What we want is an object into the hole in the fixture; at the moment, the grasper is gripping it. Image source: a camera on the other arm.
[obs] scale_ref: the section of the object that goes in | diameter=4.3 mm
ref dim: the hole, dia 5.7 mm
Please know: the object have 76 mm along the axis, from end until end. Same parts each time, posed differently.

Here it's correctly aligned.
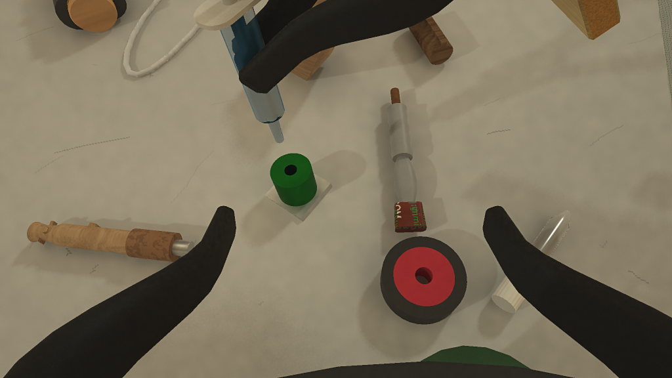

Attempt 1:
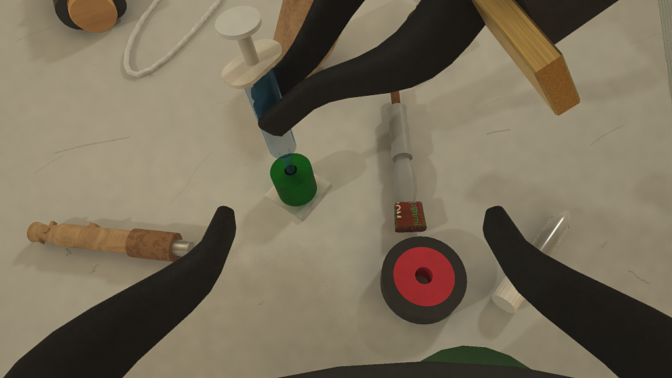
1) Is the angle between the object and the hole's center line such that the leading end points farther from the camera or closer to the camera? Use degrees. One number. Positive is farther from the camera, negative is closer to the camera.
0
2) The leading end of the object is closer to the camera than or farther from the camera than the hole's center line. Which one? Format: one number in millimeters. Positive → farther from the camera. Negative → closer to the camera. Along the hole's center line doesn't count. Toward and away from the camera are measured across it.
-0.3
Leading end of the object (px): x=290, y=170
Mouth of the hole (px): x=290, y=170

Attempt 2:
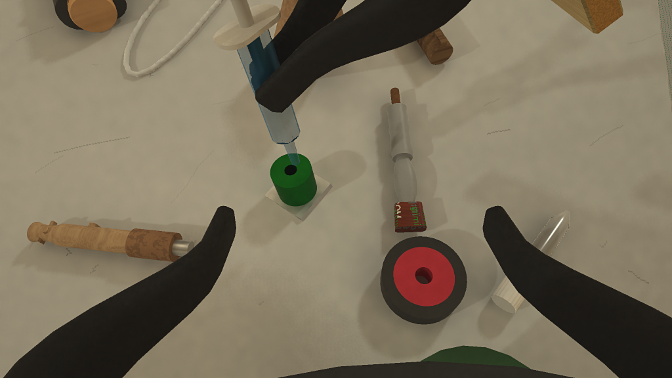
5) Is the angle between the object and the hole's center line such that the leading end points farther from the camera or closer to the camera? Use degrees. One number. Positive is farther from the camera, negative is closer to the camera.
-7
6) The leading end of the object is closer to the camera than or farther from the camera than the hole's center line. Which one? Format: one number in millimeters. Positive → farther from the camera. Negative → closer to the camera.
-7.2
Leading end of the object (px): x=295, y=162
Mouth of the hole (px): x=290, y=170

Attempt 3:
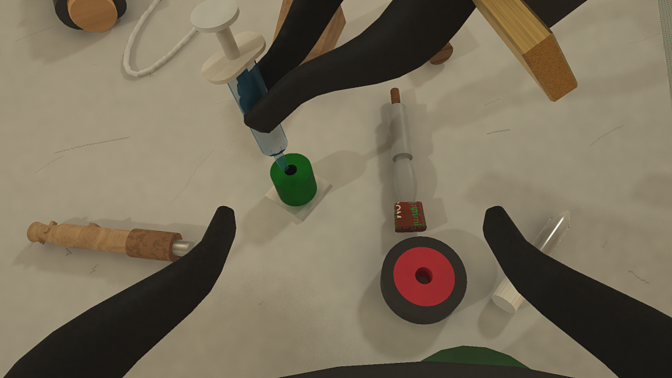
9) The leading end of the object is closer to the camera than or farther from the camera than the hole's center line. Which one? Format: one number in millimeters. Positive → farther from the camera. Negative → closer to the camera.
-2.2
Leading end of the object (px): x=284, y=168
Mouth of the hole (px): x=290, y=170

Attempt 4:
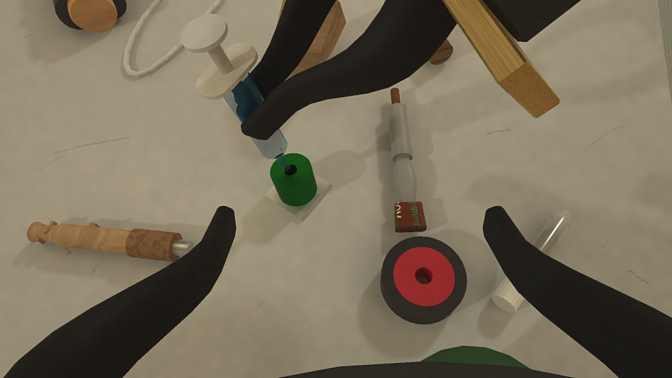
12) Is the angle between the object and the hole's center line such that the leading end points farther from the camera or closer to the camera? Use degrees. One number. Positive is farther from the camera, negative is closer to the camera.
2
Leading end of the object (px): x=286, y=167
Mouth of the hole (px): x=290, y=170

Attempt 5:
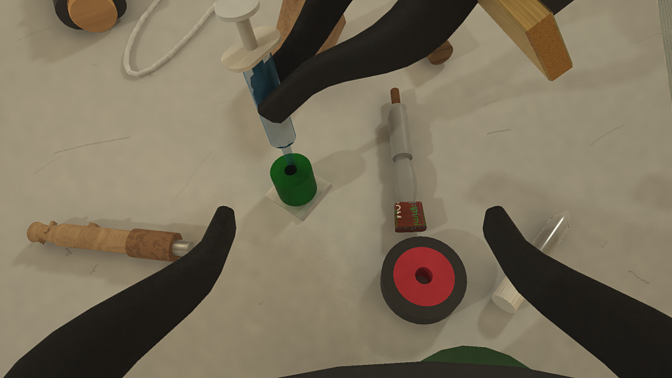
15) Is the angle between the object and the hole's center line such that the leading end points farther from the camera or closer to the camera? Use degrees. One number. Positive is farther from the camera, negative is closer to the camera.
-2
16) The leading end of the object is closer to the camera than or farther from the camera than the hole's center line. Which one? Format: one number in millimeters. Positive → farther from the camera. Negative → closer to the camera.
3.3
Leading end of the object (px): x=291, y=162
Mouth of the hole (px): x=290, y=170

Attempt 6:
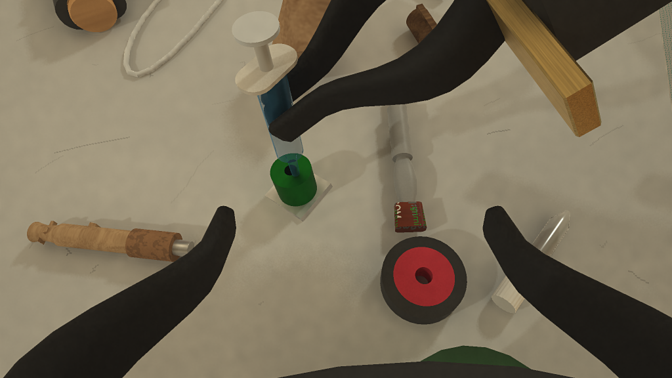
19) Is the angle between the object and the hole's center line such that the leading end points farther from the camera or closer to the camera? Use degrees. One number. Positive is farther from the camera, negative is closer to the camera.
2
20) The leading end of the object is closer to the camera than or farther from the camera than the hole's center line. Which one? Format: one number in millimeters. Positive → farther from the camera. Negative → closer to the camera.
-2.8
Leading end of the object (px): x=295, y=173
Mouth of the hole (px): x=290, y=170

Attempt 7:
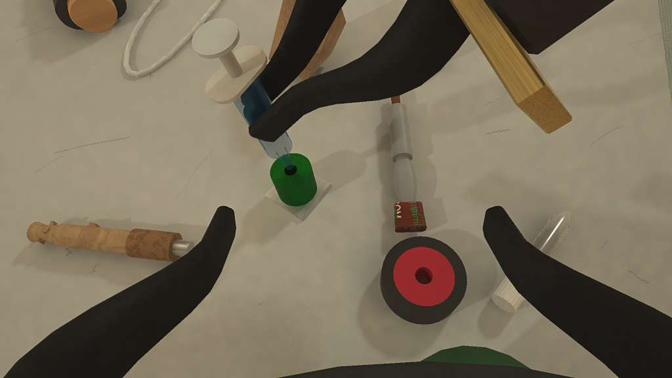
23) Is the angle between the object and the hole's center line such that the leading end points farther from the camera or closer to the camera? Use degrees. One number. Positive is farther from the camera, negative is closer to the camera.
5
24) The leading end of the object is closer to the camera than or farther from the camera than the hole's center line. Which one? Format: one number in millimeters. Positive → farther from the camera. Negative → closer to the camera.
0.4
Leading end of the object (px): x=290, y=166
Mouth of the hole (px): x=290, y=170
